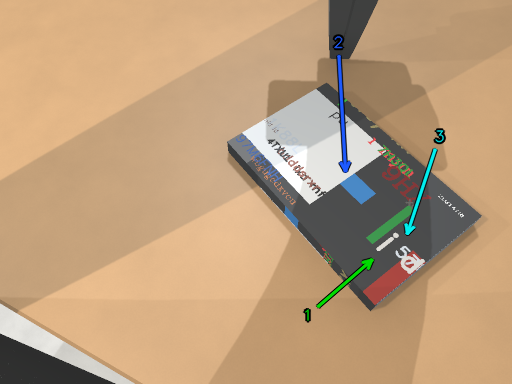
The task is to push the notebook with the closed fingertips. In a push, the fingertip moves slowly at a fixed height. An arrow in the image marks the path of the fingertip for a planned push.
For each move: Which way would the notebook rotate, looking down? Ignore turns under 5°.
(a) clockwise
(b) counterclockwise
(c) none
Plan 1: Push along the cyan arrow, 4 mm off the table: a
